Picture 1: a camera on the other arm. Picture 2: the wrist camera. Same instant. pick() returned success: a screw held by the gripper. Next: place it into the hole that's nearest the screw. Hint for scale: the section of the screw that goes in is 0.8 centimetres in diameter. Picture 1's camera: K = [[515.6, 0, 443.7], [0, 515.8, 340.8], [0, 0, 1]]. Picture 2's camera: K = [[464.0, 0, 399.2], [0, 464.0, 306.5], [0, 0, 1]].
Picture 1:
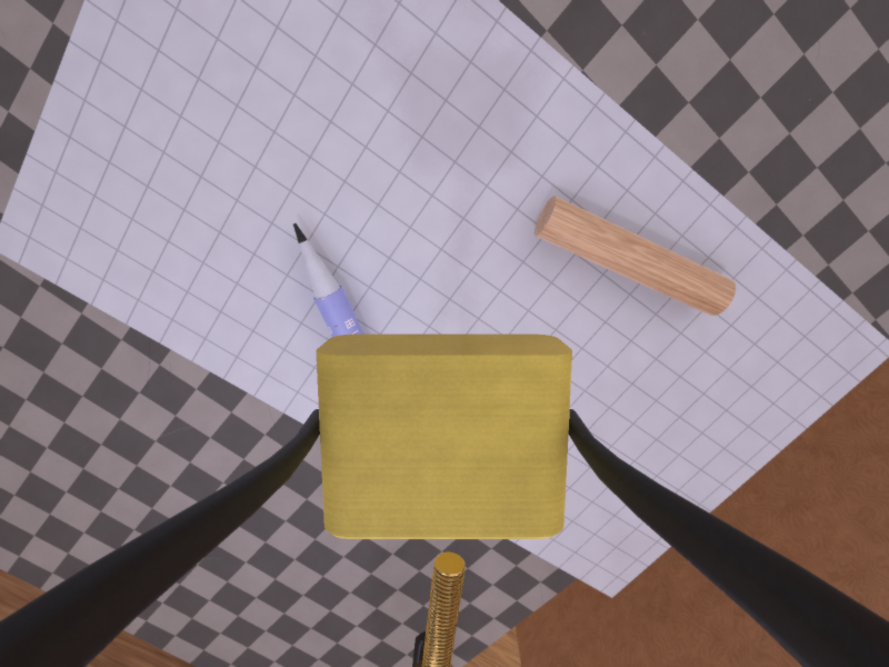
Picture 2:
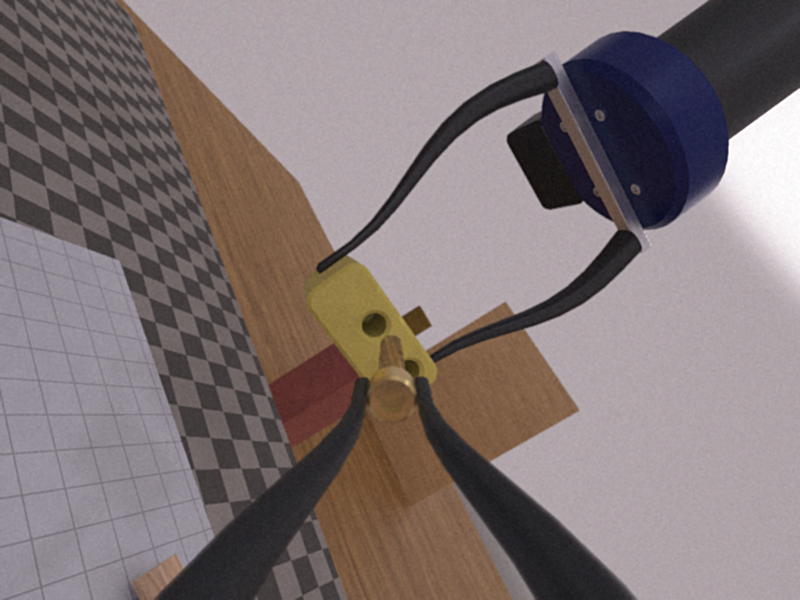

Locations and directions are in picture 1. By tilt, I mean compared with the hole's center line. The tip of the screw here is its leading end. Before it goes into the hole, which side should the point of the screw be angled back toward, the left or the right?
It should be angled back toward the left.
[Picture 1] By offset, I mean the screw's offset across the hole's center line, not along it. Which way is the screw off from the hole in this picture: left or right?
right
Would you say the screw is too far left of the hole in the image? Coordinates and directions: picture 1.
No
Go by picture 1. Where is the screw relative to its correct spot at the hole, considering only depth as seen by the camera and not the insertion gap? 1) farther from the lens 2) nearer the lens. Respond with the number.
2
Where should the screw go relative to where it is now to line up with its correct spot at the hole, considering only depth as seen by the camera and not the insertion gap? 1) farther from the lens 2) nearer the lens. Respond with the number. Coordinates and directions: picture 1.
1
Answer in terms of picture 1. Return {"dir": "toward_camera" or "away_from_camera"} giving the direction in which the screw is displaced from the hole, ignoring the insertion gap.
{"dir": "toward_camera"}
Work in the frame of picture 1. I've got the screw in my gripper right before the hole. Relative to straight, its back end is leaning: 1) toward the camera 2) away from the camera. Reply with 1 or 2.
2
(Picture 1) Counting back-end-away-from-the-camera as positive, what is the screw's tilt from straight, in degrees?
10 degrees
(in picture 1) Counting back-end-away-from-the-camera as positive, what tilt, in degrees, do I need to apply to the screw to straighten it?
-10 degrees
